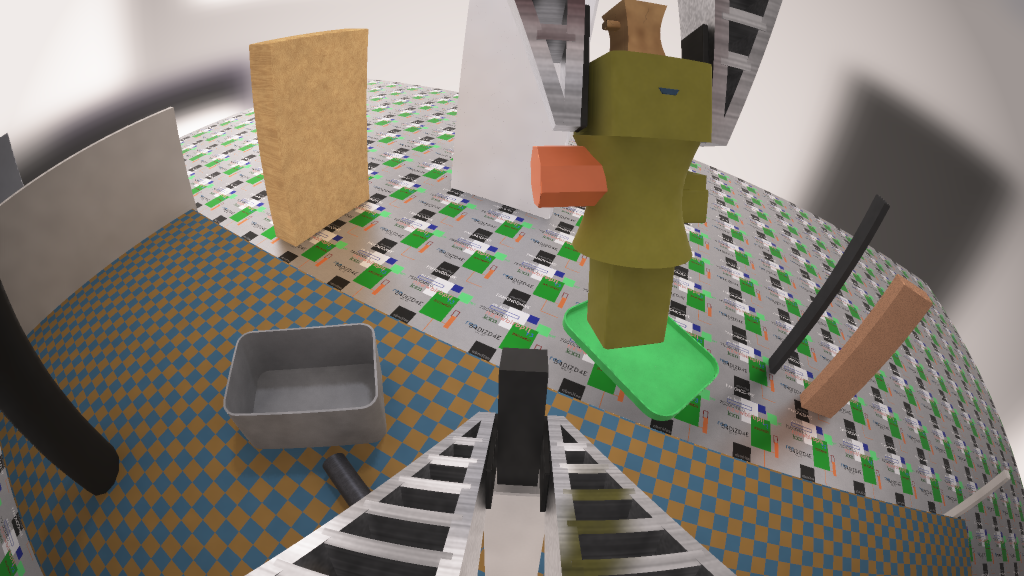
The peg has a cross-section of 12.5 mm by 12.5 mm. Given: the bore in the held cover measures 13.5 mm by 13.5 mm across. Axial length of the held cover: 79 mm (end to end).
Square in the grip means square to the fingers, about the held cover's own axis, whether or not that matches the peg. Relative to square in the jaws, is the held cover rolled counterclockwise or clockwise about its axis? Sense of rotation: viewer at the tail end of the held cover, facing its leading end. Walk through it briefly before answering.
Across its leading end, its midline runs from (594, 333) to (652, 327)
Square in the fingers, that would run from (593, 331) to (654, 329)
So it's rolled about 9° counterclockwise
So: Counterclockwise

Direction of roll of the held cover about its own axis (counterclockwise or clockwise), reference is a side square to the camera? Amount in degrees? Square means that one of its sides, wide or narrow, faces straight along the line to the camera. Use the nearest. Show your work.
Across its leading end, its midline runs from (594, 333) to (652, 327)
Square to the camera, that would run from (593, 327) to (655, 333)
So it's rolled about 24° counterclockwise
So: Counterclockwise, 24°

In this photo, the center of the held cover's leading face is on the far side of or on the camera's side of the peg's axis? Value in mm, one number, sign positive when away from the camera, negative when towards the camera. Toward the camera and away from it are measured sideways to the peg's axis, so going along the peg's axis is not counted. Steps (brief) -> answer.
Leading end at (624, 330), peg at (524, 359)
Gap along the axis ≈ 8.7 mm
Pushed straight on, it lands at (619, 359)
Its miss has a component of 9.6 px away from the camera
Scale that way ≈ 1.76 px/mm
Offset = 9.6 / 1.76 = 5.5 mm
So: 5.5

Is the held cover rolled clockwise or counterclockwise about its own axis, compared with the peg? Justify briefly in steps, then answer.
Across its leading end, its midline runs from (594, 333) to (652, 327)
Matched to the peg, that would run from (593, 331) to (654, 329)
So it's rolled about 9° counterclockwise
So: Counterclockwise

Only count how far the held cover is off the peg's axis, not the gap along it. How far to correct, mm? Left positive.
25.5 mm

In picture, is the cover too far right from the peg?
Yes

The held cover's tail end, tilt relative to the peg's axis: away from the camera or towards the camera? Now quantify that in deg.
Towards, 5°

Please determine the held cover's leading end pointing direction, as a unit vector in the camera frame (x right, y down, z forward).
[0.03, 0.92, 0.39]

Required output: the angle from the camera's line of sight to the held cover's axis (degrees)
61°

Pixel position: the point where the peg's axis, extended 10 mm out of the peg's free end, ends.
(526, 324)

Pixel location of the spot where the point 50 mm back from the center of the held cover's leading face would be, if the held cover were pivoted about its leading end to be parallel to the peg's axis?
(643, 135)

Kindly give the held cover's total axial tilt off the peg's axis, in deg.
6°
